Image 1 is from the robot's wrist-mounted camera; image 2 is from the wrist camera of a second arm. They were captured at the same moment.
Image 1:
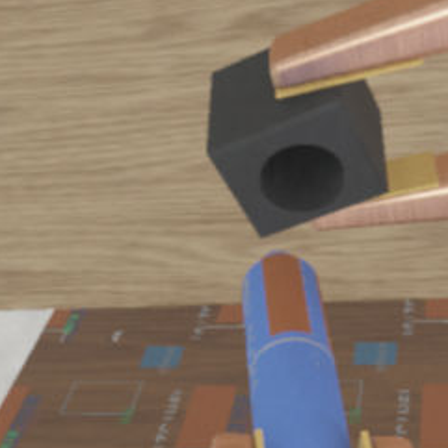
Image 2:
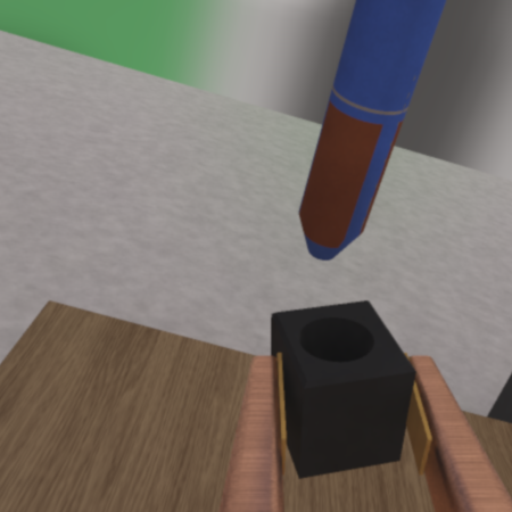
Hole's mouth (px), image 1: (302,179)
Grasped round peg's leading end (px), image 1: (277,264)
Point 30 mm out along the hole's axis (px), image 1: (304,272)
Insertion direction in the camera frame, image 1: [0.08, -0.76, 0.64]
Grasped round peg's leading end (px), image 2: (321,252)
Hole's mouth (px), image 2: (336,338)
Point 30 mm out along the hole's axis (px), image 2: (345,232)
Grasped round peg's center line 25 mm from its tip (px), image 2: (350,159)
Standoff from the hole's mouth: 21.4 mm
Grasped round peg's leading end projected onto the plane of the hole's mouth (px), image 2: (316,324)
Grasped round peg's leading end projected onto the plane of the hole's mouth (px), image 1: (277,199)

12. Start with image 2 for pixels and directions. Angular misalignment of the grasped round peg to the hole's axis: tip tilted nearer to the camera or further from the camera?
Further

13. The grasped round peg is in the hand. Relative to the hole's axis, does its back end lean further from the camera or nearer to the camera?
Nearer

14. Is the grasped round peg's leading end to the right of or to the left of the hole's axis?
Left

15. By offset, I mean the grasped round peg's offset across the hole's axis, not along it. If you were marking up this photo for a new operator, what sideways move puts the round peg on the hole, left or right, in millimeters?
Right, 5.3 mm

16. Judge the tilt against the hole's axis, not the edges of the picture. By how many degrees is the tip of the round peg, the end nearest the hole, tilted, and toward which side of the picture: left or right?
12° to the left

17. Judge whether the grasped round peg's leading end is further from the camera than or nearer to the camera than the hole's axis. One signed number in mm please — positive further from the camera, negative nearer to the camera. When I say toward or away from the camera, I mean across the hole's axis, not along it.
5.9

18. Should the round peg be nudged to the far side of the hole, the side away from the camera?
No

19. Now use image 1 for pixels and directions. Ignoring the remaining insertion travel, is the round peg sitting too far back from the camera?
Yes.

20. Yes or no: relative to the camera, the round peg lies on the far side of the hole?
Yes
